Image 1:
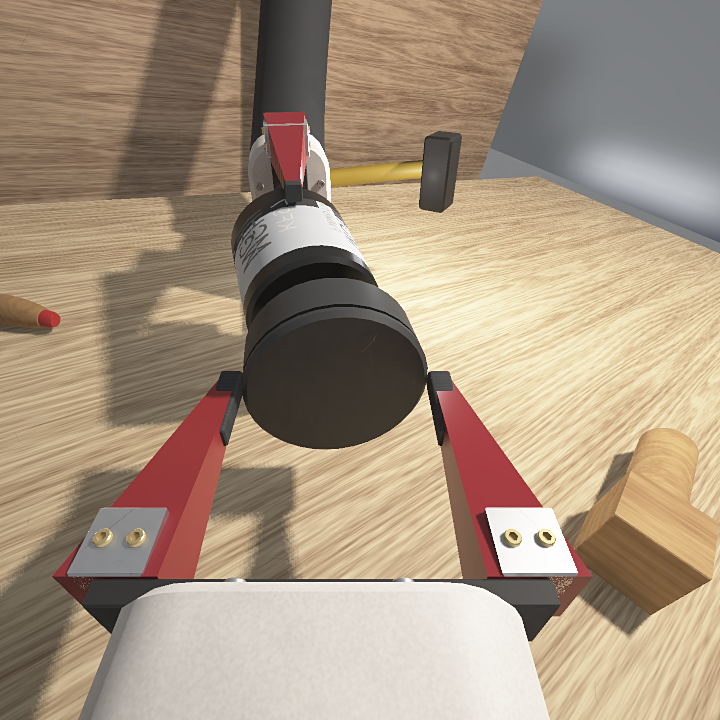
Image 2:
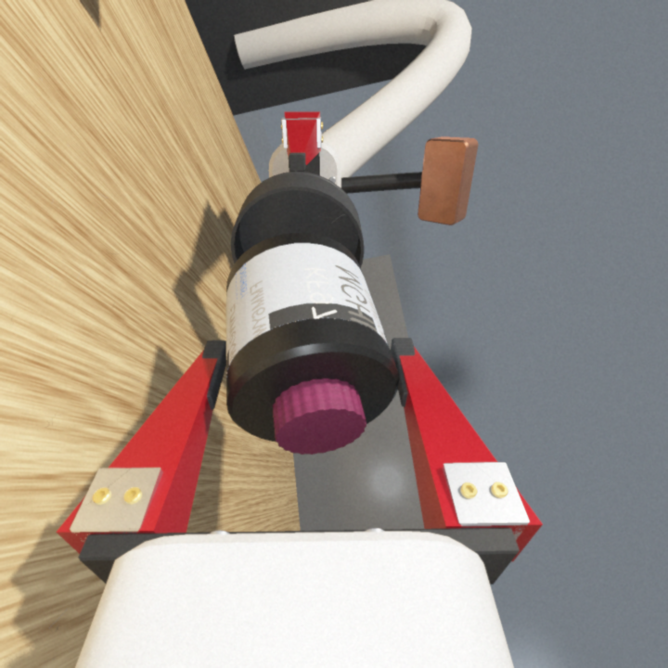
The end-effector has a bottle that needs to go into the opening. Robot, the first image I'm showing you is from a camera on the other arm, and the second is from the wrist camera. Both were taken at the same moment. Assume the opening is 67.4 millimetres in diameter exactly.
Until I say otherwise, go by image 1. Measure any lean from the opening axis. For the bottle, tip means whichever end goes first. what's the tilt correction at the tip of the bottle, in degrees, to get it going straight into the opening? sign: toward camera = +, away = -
+10.0°
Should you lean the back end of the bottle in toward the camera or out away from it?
away
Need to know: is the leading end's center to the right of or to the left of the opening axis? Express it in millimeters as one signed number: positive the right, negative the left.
-3.5
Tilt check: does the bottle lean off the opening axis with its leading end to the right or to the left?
right
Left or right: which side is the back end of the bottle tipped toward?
Left
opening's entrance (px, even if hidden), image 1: [331, 353]
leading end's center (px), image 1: [316, 317]
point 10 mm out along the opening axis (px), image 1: [328, 339]
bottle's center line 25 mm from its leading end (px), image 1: [305, 284]
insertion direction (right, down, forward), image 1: [0.16, 0.63, -0.76]
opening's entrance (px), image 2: [297, 253]
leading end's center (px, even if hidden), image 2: [295, 288]
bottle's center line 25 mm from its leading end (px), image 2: [302, 325]
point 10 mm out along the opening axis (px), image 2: [297, 262]
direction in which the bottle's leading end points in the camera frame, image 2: [-0.17, -0.74, 0.65]
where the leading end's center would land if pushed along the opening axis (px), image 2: [298, 259]
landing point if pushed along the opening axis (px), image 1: [322, 353]
